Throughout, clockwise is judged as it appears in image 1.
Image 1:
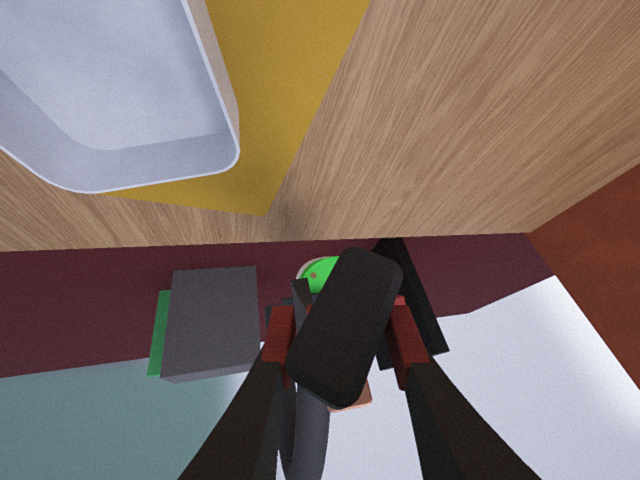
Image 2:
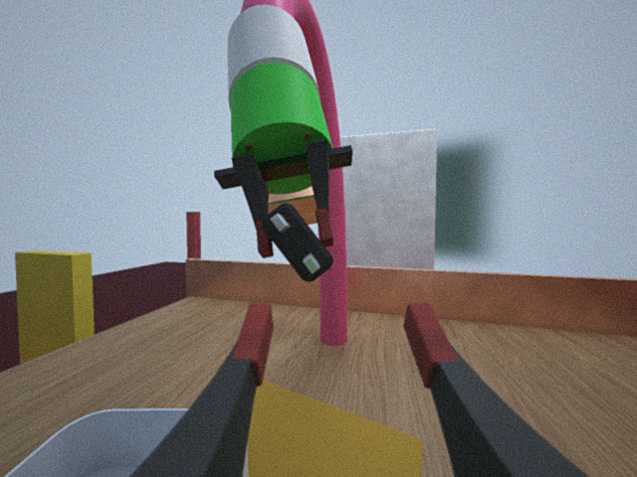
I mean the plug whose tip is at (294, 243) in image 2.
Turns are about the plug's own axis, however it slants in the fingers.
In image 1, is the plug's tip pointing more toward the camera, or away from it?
Away
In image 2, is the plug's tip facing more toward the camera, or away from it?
Toward
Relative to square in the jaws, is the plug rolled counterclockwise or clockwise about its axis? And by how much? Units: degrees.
Clockwise, 27 degrees
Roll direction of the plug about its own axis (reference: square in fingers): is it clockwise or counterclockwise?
Clockwise
